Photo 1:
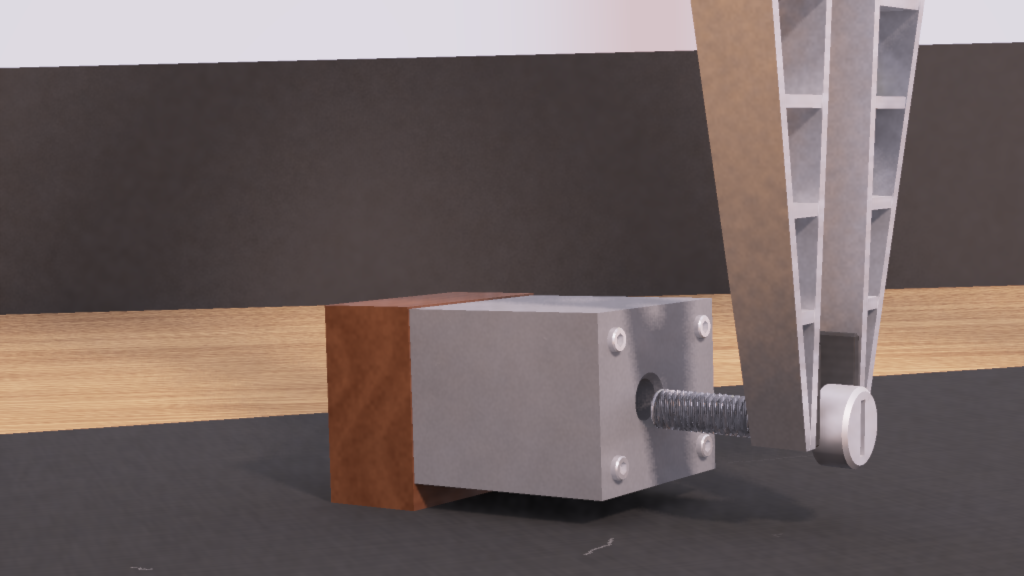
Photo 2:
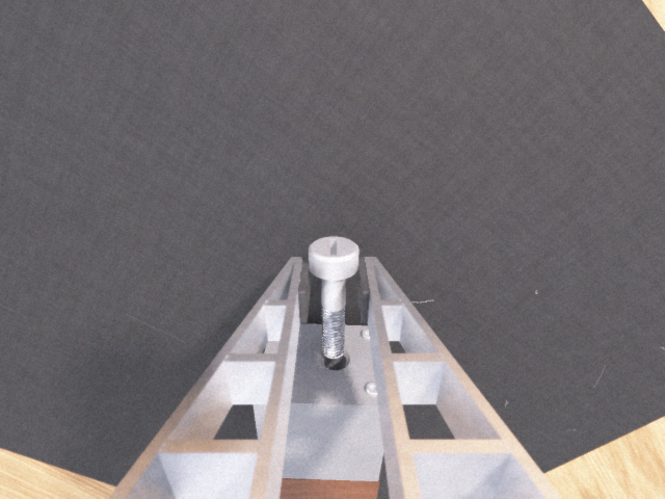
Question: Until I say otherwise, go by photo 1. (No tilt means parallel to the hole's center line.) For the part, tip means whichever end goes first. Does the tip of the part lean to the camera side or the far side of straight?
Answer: It leans to the camera side, by 2°.
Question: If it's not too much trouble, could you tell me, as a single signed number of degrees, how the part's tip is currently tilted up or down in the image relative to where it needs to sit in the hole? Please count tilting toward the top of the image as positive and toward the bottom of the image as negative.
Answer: +2°
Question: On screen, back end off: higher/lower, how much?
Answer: Lower, 2°
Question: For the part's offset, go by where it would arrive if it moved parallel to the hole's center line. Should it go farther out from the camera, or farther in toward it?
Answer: Farther in toward the camera, 0.9 mm.
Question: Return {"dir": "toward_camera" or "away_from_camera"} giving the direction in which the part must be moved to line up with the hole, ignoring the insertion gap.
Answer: {"dir": "toward_camera"}
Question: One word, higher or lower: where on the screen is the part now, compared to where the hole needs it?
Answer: lower
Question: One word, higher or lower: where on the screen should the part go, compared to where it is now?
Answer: higher
